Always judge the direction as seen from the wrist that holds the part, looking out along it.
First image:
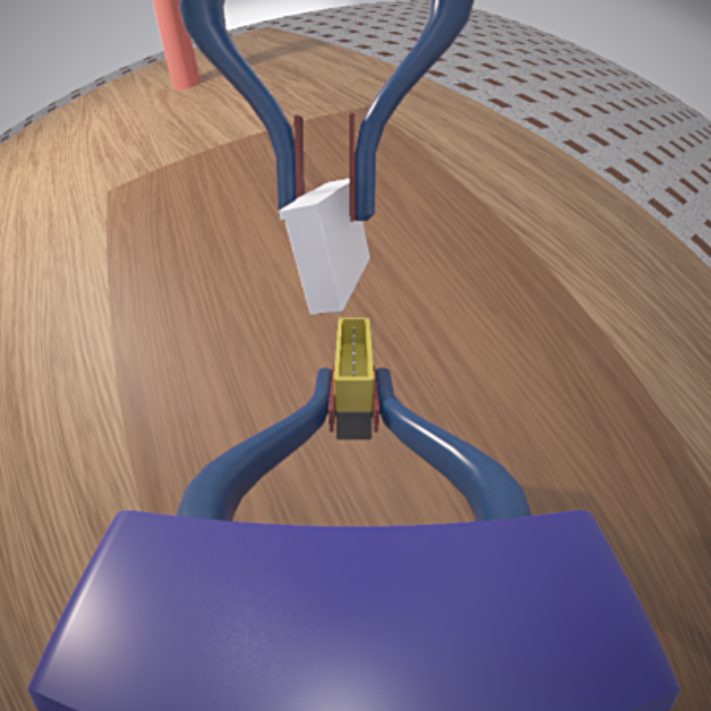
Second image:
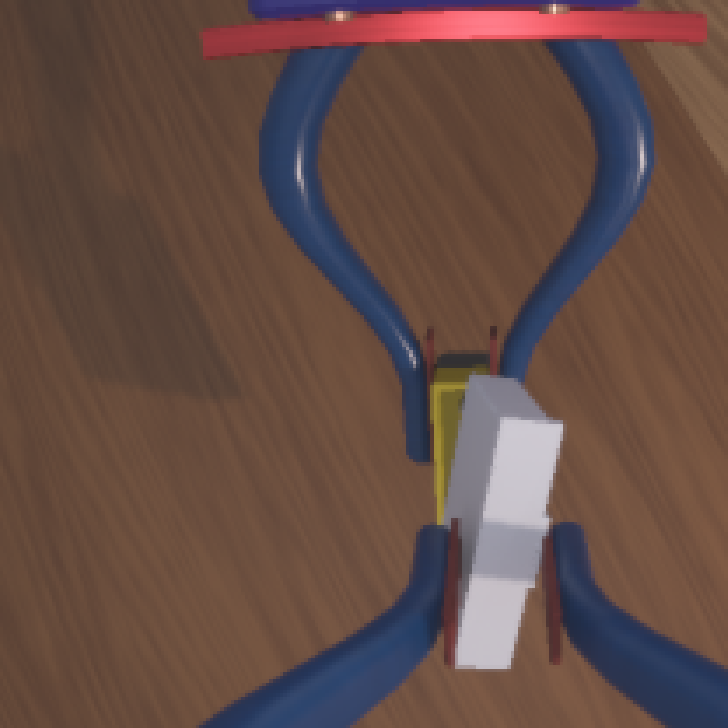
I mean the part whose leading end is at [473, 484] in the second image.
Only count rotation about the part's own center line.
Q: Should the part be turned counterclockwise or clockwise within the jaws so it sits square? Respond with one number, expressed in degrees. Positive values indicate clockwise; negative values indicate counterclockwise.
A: -12
